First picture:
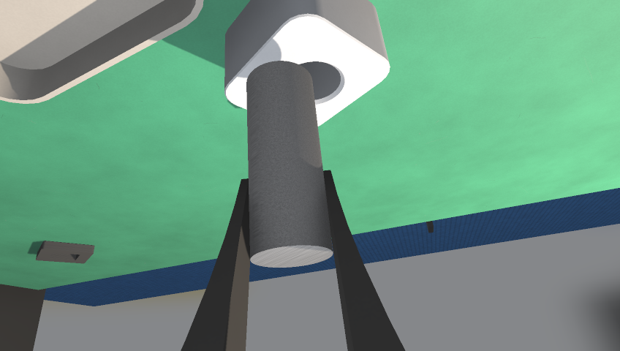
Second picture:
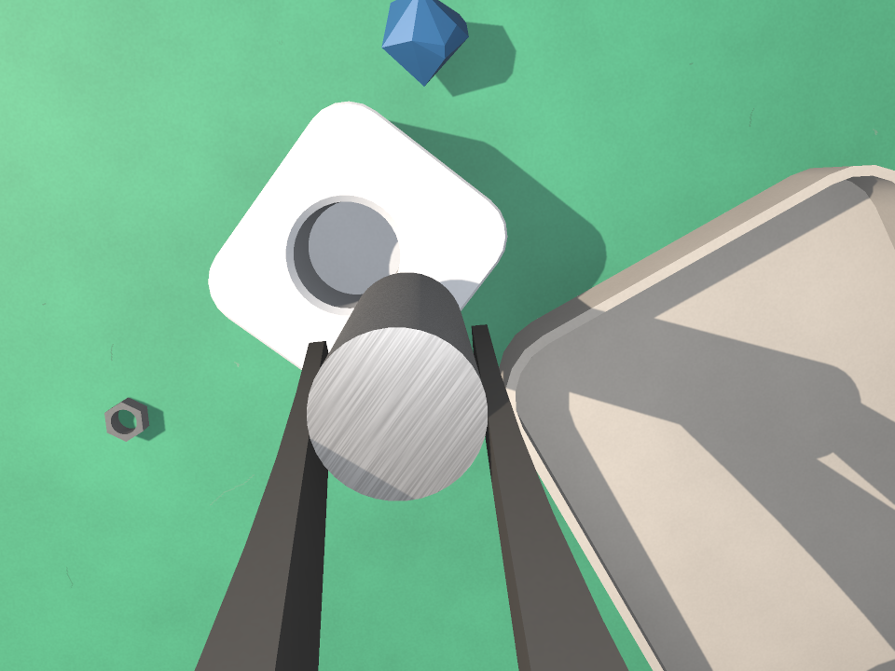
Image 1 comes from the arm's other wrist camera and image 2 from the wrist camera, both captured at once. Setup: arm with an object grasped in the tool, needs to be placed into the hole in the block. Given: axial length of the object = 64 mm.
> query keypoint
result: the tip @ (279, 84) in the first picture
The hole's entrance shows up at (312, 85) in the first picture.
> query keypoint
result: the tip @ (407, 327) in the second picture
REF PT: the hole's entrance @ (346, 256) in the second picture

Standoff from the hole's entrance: 11.2 mm
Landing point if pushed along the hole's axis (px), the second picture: (408, 318)
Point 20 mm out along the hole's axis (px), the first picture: (317, 125)
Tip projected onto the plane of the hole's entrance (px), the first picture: (278, 61)
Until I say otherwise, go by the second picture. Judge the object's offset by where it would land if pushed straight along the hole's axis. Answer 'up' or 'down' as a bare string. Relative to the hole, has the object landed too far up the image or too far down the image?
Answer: down
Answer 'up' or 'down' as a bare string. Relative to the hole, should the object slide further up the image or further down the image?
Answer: up
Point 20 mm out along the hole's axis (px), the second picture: (336, 265)
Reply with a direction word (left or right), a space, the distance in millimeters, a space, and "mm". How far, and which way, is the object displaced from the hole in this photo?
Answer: right 13.8 mm
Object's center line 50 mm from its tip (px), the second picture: (400, 389)
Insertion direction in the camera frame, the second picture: [-0.03, -0.19, 0.98]
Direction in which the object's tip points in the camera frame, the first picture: [-0.09, -0.89, 0.44]
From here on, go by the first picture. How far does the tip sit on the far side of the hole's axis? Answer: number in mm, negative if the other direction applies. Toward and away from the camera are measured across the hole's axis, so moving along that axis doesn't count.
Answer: -15.5
